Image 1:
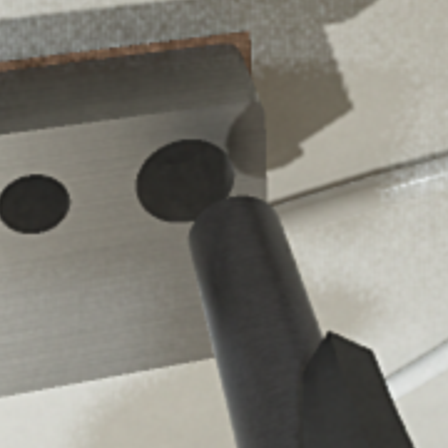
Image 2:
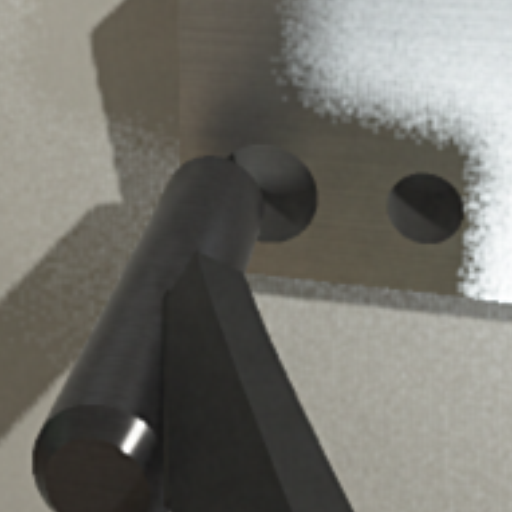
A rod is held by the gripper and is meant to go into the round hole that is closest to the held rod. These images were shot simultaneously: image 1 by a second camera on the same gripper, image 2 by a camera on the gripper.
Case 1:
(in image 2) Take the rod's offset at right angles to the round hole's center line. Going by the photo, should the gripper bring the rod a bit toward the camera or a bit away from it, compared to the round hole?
A bit away from the camera, 1.1 mm.

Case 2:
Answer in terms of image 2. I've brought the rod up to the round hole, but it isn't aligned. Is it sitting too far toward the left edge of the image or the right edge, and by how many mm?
The left edge, 6.3 mm

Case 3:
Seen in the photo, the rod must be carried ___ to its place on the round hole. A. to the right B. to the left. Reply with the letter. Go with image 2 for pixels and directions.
A

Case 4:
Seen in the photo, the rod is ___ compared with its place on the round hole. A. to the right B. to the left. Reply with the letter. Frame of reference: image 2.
B
